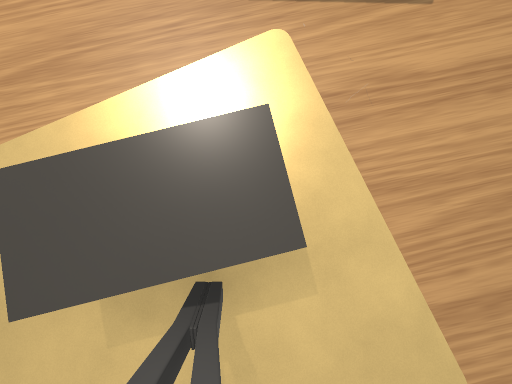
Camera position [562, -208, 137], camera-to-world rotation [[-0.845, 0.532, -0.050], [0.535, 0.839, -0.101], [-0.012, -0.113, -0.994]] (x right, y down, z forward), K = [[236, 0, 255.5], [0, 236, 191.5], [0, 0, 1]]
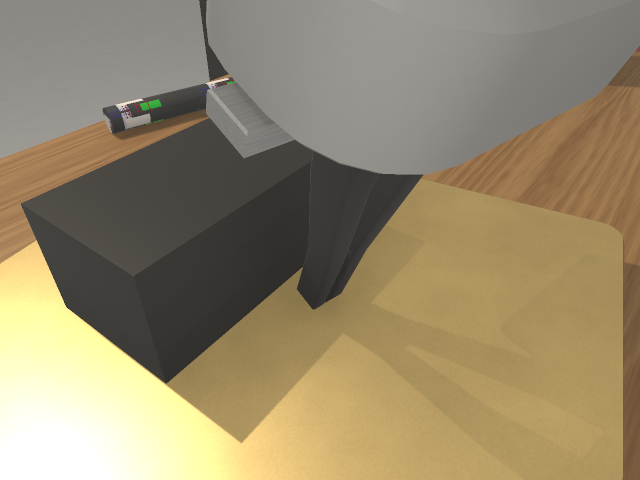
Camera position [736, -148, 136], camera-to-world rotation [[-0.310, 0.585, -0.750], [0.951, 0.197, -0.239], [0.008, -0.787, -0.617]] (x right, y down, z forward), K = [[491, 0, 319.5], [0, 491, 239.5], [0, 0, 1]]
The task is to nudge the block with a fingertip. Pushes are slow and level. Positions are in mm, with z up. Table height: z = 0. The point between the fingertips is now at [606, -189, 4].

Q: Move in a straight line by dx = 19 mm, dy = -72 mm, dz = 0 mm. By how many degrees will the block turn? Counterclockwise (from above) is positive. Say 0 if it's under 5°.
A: -38

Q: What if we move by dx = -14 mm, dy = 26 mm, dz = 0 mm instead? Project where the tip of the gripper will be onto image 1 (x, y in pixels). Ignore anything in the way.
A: [256, 318]
